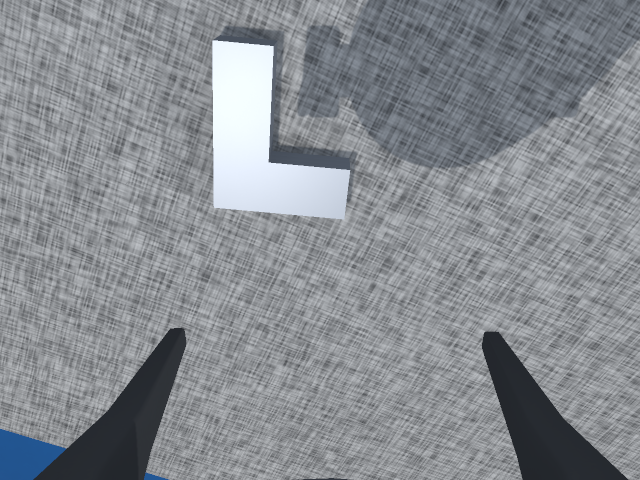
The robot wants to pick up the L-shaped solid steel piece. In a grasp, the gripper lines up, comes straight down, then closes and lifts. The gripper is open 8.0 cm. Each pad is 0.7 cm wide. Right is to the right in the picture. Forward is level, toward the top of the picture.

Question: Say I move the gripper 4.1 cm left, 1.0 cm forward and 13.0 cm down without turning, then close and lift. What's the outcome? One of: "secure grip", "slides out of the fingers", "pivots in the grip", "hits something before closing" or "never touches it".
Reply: secure grip
